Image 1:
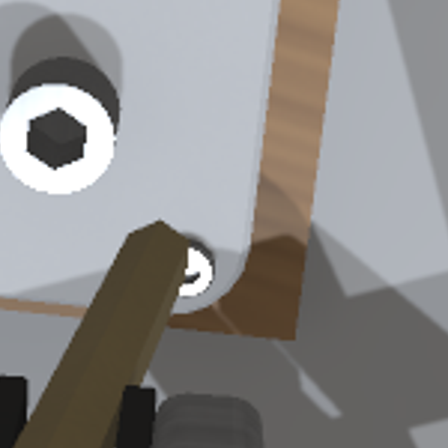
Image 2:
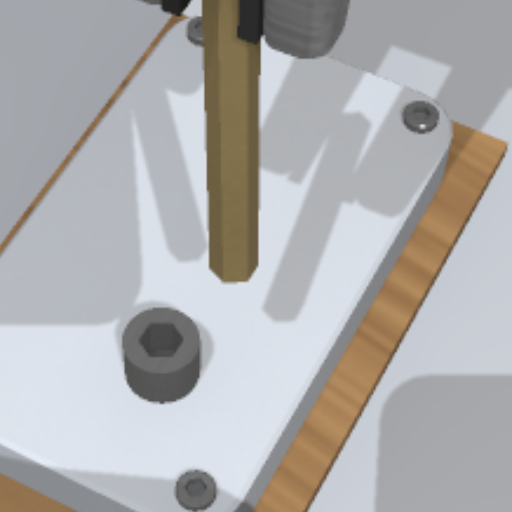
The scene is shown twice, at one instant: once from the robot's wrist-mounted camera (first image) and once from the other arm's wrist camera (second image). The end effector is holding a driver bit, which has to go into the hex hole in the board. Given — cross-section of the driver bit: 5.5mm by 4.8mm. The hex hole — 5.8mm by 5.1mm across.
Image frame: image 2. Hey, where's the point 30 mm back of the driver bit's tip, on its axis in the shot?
x=231, y=55
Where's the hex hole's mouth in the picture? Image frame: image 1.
x=56, y=139
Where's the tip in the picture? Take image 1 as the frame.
x=158, y=252
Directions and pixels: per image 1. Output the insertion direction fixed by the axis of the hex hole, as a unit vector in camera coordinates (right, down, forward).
[0.01, -0.32, 0.95]
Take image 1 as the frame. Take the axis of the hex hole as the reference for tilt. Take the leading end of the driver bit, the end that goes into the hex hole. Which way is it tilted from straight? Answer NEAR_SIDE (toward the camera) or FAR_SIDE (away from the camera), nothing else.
FAR_SIDE
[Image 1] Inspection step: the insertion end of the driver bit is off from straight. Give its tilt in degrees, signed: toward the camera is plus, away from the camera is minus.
-6°
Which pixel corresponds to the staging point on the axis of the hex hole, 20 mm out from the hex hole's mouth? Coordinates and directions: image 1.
x=32, y=227
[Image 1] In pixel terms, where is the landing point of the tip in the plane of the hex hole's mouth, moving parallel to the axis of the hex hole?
x=171, y=151
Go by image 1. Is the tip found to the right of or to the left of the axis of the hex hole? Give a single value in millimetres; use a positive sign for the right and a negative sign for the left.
9.9
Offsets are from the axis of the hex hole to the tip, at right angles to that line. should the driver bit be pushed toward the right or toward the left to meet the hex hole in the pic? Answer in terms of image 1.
toward the left
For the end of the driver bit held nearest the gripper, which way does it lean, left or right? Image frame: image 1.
left
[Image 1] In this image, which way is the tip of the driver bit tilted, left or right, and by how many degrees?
Right, 6 degrees
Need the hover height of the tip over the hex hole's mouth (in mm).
22.3 mm
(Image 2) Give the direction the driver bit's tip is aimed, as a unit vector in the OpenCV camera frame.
[0.03, 0.63, 0.78]
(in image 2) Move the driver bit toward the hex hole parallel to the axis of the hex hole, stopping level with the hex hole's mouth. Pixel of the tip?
x=230, y=371
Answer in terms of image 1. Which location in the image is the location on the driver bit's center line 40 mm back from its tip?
x=72, y=434
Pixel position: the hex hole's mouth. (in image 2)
x=161, y=339
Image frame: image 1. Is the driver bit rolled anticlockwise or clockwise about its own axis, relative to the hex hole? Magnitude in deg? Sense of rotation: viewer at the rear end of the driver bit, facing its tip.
anticlockwise, 2°
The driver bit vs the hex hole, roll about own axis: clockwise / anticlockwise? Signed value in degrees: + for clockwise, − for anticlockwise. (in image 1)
-2
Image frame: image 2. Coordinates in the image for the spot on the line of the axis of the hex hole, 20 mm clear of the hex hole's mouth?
x=157, y=247
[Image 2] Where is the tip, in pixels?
x=234, y=268
